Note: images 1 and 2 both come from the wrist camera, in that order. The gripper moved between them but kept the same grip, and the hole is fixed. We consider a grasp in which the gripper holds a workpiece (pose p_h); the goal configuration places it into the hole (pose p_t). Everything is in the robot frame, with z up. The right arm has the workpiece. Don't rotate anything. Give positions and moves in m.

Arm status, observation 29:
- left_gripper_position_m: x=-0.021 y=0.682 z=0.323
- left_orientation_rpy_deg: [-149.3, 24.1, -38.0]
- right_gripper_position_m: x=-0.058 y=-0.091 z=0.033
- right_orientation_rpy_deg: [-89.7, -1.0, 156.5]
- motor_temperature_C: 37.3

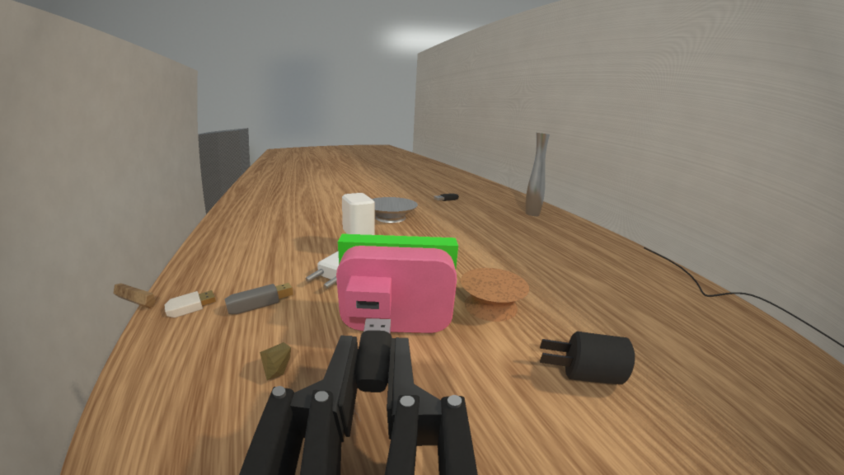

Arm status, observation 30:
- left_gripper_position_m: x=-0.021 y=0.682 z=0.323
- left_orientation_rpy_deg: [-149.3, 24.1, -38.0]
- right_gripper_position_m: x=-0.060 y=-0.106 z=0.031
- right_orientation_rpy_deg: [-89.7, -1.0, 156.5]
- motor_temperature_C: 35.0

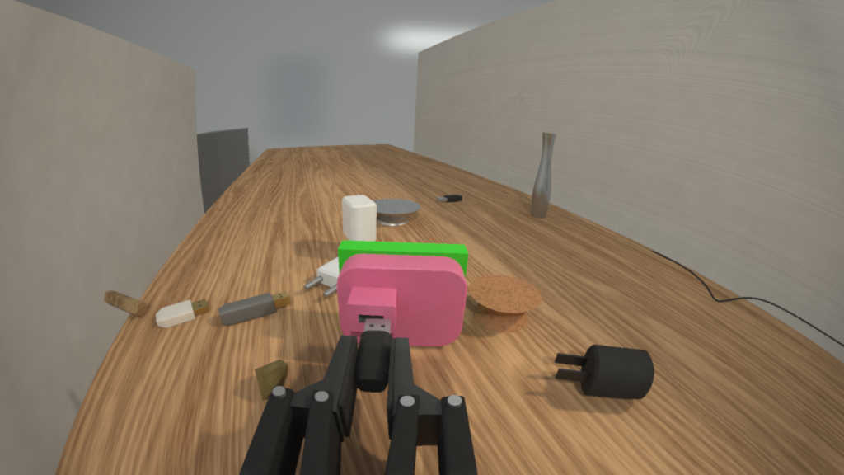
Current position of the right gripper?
x=-0.060 y=-0.106 z=0.031

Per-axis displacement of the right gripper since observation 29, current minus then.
x=-0.002 y=-0.015 z=-0.002

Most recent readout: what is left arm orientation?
[-149.3, 24.1, -38.0]
